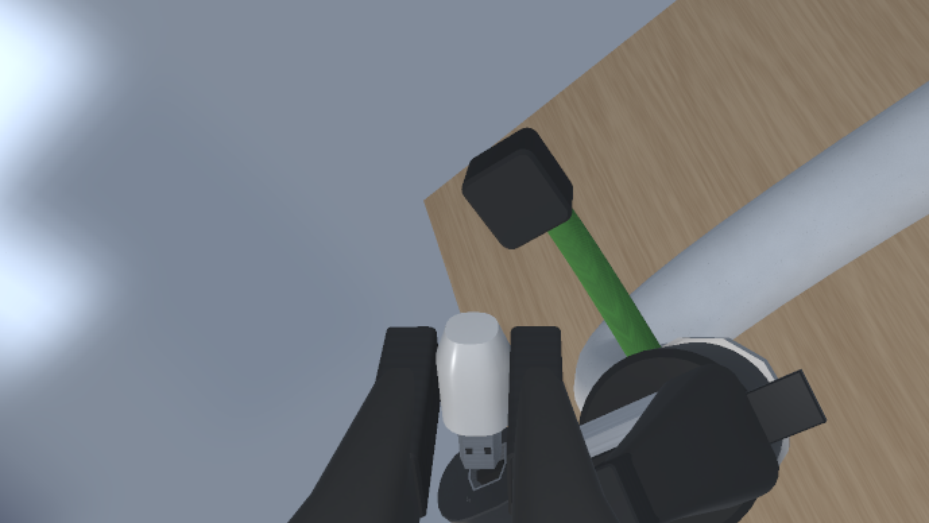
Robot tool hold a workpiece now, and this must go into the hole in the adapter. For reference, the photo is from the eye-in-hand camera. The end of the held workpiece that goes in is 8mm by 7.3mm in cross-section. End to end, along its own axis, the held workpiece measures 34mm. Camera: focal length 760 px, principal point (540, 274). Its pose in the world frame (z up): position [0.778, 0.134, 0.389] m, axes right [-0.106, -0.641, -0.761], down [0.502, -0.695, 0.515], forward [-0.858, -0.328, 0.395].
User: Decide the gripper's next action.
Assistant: Swing the workpiece's tail end 26° down in the image and 22° away from the camera, pivoting on its tip. Move the workpiece 0.10 cm down in the image and 0.13 cm towards the camera. Then push it straight in.
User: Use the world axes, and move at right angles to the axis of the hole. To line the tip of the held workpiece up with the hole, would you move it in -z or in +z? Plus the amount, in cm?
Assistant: 0.00 cm
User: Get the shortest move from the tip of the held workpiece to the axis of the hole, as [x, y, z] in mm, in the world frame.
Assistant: [1.6, -0.3, 0.0]
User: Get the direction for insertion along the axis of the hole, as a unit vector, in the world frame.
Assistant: [-0.19, -0.97, 0.13]
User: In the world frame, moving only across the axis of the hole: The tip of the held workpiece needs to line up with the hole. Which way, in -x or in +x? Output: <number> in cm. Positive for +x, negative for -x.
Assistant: 0.16
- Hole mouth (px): (487, 467)
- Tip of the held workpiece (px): (480, 454)
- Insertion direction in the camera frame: [0.55, 0.64, 0.53]
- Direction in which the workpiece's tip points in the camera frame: [0.00, 0.78, 0.62]
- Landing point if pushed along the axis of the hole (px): (487, 460)
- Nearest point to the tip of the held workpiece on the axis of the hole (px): (480, 461)
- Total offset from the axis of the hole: 0.17 cm
